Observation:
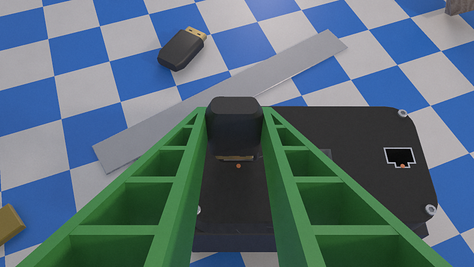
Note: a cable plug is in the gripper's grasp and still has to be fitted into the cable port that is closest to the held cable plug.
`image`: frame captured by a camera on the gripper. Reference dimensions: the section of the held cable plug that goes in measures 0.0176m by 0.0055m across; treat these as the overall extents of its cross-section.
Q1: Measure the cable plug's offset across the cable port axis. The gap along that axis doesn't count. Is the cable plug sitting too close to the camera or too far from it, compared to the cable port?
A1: Too close
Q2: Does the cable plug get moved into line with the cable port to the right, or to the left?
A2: right
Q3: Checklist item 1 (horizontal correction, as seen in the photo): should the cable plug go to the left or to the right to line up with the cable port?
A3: Right
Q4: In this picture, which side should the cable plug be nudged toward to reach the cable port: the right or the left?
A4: It should be nudged toward the right.
